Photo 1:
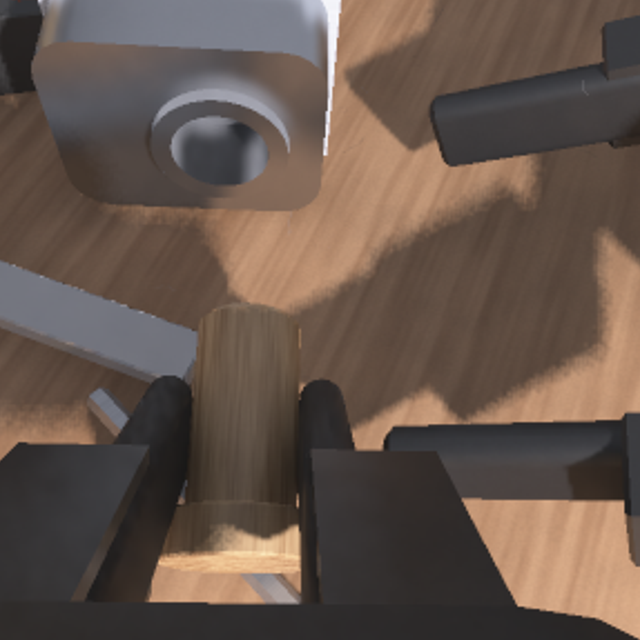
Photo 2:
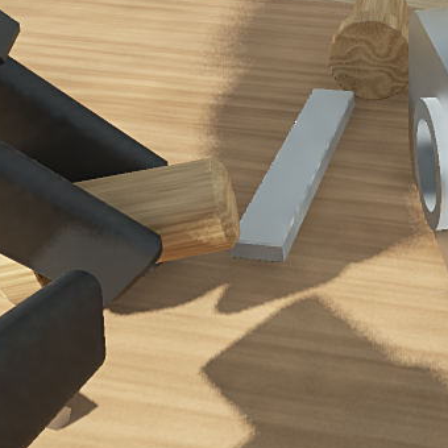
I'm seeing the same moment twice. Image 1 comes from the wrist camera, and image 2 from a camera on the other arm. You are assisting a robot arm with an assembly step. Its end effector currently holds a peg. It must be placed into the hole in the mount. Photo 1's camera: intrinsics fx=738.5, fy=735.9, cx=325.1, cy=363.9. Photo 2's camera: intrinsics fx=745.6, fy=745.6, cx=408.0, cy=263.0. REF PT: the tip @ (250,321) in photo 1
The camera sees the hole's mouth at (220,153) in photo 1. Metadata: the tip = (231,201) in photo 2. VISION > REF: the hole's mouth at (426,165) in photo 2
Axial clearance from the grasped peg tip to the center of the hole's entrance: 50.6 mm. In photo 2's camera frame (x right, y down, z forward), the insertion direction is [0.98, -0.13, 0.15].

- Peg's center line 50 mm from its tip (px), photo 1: (238,553)

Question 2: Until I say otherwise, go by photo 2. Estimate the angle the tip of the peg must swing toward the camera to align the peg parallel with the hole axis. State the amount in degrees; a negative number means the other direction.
-3
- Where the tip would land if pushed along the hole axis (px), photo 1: (259,148)
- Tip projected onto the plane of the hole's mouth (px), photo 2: (434,178)
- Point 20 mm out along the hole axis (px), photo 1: (214,215)

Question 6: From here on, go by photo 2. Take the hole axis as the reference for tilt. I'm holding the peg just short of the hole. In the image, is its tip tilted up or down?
Up

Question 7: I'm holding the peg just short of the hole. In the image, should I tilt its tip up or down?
Down
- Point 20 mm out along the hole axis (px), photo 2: (351,173)
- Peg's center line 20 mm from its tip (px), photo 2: (148,217)

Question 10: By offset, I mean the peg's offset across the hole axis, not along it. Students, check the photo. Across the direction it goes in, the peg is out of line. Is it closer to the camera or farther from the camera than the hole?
Closer

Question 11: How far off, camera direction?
9.5 mm too close to the camera.
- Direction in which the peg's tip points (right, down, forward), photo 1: [0.01, -0.93, 0.37]
